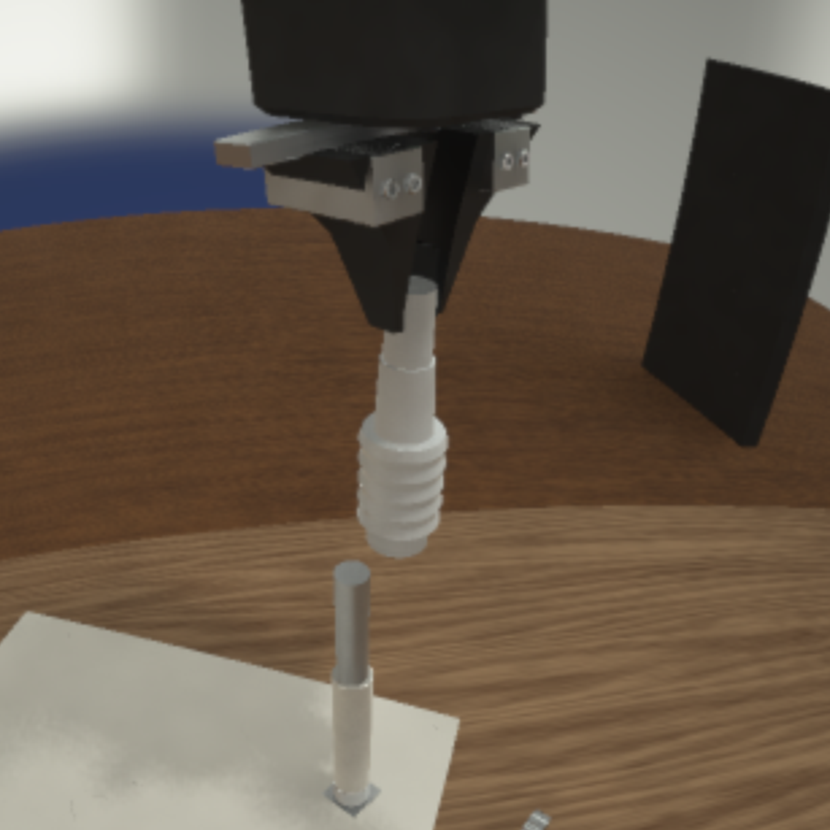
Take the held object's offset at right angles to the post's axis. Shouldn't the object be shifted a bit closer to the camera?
Yes

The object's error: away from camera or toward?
Away from the camera.

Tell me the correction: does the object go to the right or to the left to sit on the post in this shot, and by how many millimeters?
To the left, 14.7 millimeters

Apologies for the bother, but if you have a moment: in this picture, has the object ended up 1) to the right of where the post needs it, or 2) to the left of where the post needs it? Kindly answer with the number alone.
1
